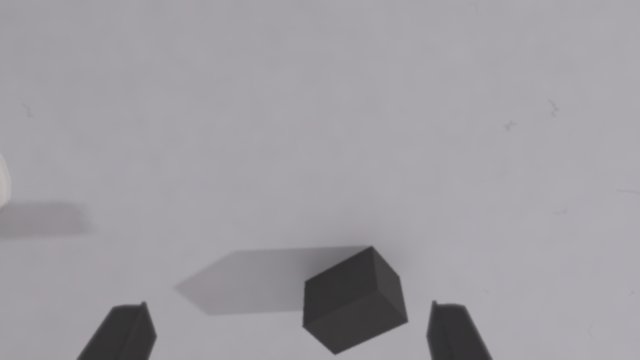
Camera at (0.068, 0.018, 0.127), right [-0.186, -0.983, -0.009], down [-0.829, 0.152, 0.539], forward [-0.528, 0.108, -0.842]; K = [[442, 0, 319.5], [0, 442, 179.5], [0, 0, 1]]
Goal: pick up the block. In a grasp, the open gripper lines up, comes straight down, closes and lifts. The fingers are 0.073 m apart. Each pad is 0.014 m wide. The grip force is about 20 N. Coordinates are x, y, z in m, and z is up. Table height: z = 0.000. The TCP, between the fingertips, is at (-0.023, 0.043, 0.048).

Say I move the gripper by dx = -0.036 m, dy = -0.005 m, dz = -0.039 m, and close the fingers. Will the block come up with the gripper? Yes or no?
Yes
